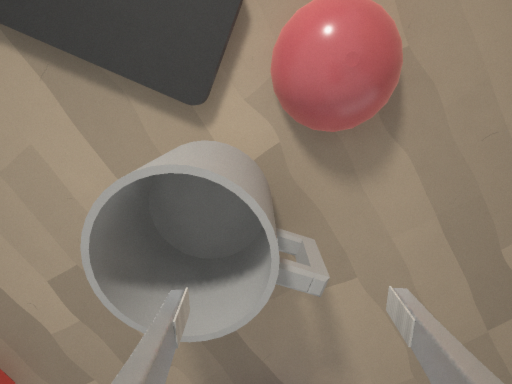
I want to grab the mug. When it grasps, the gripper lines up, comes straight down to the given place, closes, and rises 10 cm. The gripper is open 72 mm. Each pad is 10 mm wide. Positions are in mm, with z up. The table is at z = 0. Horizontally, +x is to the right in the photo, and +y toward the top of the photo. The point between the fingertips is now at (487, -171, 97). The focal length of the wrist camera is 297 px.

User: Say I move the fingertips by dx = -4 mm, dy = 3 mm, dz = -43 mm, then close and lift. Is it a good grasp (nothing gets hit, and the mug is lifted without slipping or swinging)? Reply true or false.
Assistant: true

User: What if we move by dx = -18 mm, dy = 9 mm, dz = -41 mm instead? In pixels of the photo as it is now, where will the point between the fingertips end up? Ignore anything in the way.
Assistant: (243, 229)

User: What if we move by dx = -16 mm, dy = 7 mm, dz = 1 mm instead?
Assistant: (244, 283)

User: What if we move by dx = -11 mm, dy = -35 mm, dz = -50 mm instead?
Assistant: (257, 294)

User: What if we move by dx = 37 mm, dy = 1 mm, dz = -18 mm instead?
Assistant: (372, 271)
